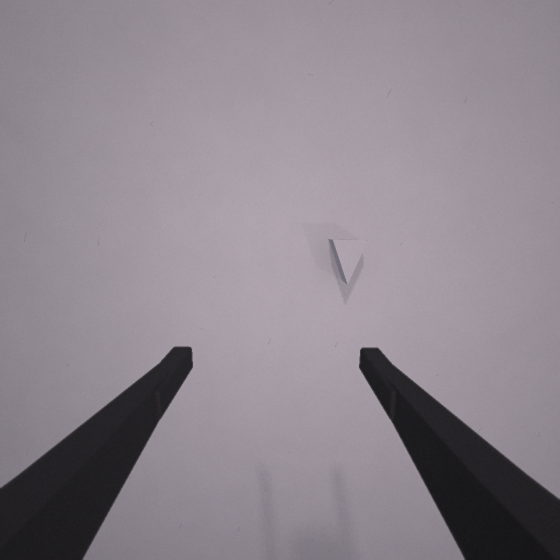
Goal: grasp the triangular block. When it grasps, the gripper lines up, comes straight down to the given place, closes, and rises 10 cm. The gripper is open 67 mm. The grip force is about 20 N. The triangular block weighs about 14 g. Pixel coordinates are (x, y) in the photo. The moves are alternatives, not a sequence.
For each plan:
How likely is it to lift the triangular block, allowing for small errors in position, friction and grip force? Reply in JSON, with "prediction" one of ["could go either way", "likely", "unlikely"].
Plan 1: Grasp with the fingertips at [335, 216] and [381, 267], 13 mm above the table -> {"prediction": "could go either way"}
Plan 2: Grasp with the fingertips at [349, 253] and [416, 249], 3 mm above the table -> {"prediction": "unlikely"}
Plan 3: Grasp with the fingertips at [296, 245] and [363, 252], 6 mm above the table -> {"prediction": "likely"}
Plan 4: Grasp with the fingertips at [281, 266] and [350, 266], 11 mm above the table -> {"prediction": "unlikely"}
